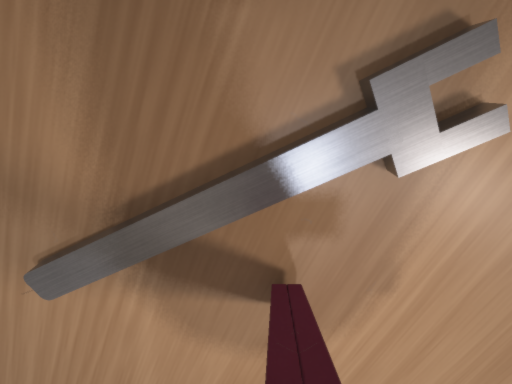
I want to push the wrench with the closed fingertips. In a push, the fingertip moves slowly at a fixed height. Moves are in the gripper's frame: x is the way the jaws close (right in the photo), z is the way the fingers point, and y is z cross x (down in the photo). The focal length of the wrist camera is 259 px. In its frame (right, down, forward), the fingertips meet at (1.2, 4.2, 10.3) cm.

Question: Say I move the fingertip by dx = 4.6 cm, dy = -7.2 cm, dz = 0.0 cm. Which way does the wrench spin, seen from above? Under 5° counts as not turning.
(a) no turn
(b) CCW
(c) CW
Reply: b

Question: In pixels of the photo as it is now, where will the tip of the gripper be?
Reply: (452, 105)
